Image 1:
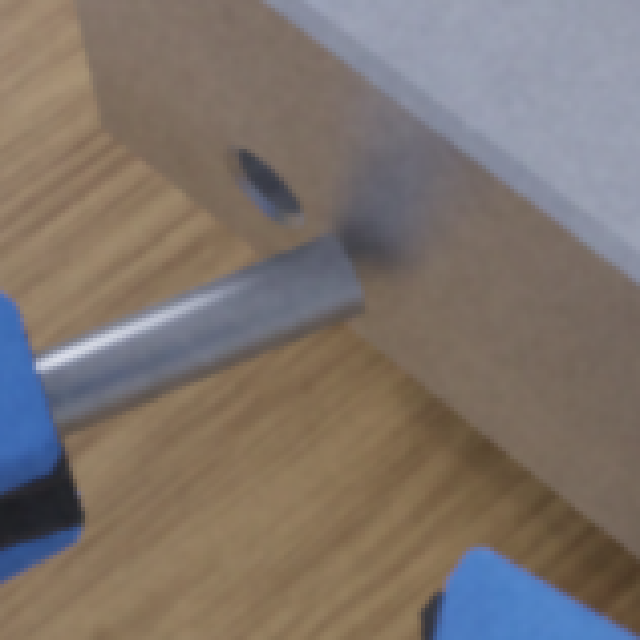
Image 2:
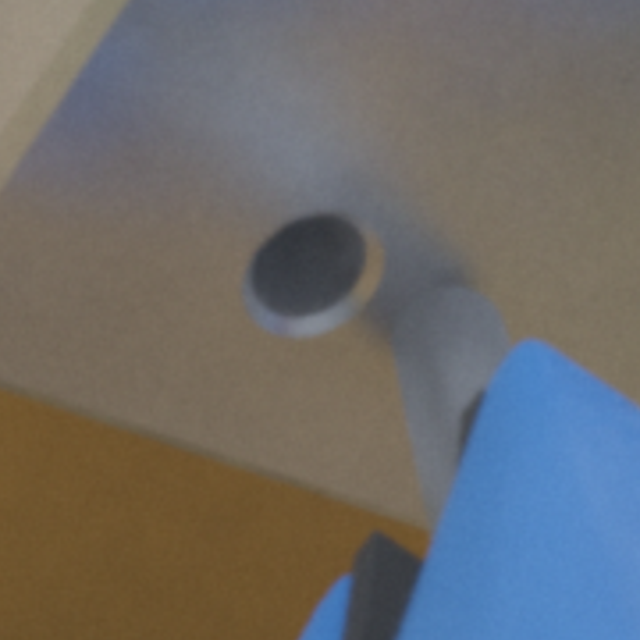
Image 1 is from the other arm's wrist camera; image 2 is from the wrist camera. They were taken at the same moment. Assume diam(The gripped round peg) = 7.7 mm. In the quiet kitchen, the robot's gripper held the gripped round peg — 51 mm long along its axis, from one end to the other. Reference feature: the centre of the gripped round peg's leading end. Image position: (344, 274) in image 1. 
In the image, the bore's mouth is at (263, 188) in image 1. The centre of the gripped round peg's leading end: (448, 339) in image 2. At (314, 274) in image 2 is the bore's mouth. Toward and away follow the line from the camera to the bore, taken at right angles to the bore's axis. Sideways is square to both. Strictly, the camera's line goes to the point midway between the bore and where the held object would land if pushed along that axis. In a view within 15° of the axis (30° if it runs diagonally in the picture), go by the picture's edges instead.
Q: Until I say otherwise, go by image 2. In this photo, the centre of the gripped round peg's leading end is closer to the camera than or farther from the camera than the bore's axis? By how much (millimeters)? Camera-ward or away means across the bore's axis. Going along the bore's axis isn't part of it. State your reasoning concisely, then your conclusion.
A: Image 2: leading end at (448, 339), bore at (314, 274)
Image 1: leading end at (344, 274), bore at (263, 188)
Let g be the gap along the axis, d the offset away from image 2's camera, and s the offset to the right in image 2
s ≈ 5.2 mm
In image 2 it looks 8.4 mm out along the axis: 0.65 g + 0.76 d - 0.02 s = 8.4
In image 1 it looks 0.0 mm out along the axis: 0.94 g + 0.03 d - 0.34 s = 0.0
Solving: g = 1.6 mm, d = 9.8 mm
So: 9.8 mm farther

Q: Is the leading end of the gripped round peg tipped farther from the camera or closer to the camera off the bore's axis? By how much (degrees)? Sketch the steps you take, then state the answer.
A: Leading end at (448, 339)
10 mm back along its center line: (465, 402)
If it were straight, that would be at (508, 430)
The difference has a component of 39.3 px closer to the camera
At about 11.27 px/mm, that's 39.3 / 11.27 = 3.5 mm
Its back end leans asin(3.5 / 10) = 20° that way, so its leading end points farther from the camera
So: 20 degrees farther

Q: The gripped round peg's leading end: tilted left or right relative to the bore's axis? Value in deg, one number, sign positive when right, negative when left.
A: 8

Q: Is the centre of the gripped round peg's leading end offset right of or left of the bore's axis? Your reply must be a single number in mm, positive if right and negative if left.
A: 5.2

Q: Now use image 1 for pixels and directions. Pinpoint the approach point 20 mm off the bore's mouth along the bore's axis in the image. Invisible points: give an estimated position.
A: (103, 338)

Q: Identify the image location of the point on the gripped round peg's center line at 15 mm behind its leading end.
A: (186, 338)

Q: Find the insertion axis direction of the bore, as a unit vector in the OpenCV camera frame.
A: [0.67, -0.67, 0.31]

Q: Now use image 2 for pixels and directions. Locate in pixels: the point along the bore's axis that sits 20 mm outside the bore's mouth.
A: (429, 465)

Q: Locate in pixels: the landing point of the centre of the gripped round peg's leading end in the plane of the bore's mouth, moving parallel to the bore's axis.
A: (439, 326)

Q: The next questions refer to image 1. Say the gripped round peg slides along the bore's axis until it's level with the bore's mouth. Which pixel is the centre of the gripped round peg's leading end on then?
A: (357, 262)
